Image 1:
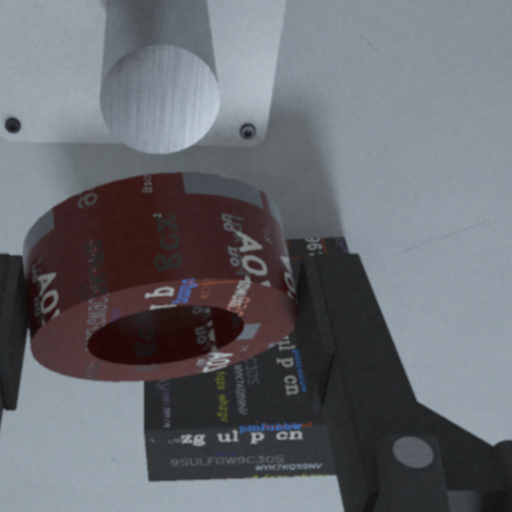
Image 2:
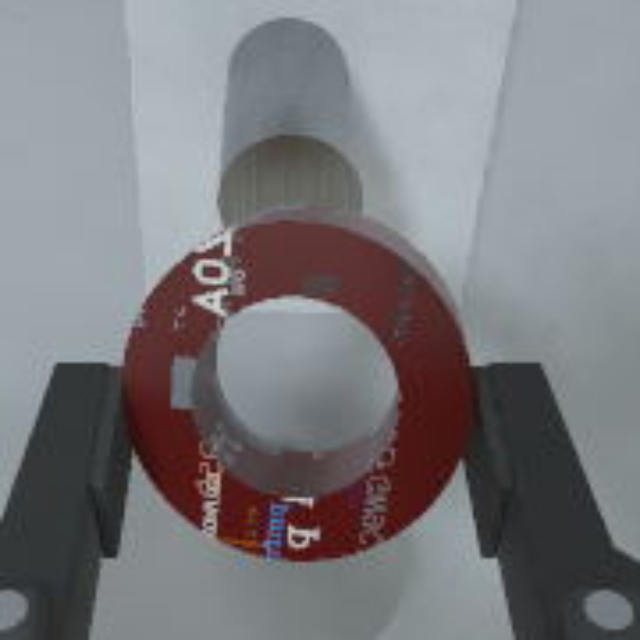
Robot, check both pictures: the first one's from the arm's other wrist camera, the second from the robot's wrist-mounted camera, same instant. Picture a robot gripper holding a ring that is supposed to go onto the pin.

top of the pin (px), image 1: x=159, y=102
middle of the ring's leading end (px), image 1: x=151, y=241
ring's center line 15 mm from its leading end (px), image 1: x=163, y=324
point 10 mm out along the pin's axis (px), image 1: x=160, y=127
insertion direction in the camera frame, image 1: [0.00, -0.70, 0.72]
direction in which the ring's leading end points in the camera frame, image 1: [-0.13, -0.92, 0.37]
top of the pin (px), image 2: x=290, y=202
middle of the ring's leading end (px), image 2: x=307, y=364
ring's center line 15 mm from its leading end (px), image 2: x=295, y=395
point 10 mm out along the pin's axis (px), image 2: x=290, y=234
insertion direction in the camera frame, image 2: [0.00, -0.70, 0.72]
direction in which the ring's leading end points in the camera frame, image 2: [0.13, -0.34, 0.93]
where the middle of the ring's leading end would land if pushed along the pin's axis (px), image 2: x=301, y=196
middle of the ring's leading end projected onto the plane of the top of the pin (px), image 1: x=150, y=107
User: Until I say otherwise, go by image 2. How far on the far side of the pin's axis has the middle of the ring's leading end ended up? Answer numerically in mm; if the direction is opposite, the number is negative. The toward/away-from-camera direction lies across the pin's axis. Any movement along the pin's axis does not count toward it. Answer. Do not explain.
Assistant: -1.1
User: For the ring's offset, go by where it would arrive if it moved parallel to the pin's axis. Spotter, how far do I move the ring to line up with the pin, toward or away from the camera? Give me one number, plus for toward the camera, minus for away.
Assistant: -1.1 mm
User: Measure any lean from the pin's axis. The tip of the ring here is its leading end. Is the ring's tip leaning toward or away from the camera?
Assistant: It's leaning away from the camera.
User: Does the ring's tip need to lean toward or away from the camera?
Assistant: It needs to lean toward the camera.
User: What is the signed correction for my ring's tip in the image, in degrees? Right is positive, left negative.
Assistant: -6.3°
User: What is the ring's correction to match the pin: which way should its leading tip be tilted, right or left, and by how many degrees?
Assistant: Left, 6.3 degrees
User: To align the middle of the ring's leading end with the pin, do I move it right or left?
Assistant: left
